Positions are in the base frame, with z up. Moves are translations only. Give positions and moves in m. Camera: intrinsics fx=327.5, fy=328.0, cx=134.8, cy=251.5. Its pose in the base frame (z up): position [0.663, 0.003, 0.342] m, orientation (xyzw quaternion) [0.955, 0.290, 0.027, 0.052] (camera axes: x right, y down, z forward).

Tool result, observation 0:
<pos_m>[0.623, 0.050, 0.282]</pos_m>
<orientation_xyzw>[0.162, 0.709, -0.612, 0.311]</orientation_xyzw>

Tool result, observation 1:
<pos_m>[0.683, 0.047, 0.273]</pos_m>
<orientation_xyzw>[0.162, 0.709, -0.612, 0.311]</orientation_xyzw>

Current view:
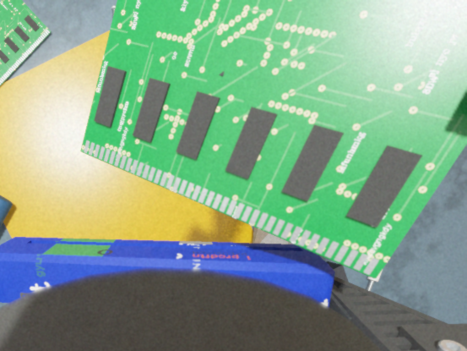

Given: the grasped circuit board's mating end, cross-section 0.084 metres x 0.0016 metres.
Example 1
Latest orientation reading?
[0.162, 0.709, -0.612, 0.311]

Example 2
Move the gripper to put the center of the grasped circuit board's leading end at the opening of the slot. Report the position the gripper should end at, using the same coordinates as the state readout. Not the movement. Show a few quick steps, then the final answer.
Now at [0.683, 0.047, 0.273]
Move by [-0.002, -0.016, -0.015]
x: 0.683 - 0.002 = 0.681
y: 0.047 - 0.016 = 0.031
z: 0.273 - 0.015 = 0.258
=> [0.681, 0.031, 0.258]
